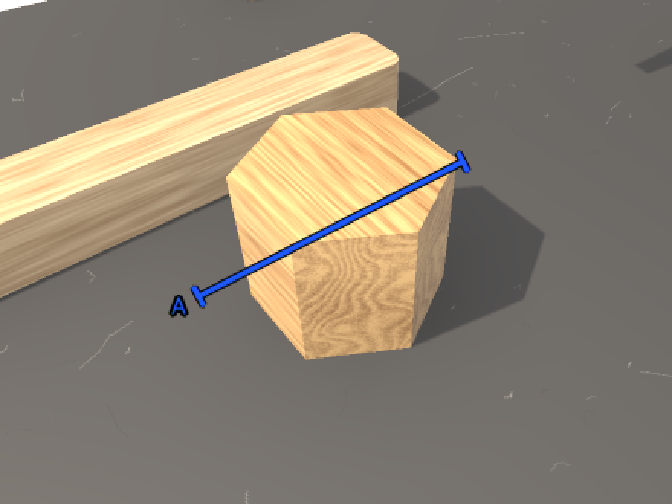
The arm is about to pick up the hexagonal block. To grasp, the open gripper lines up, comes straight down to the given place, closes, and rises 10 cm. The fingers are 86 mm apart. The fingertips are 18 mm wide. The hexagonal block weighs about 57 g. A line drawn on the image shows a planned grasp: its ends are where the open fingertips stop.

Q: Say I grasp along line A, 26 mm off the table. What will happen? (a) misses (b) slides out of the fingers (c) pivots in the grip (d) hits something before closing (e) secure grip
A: e
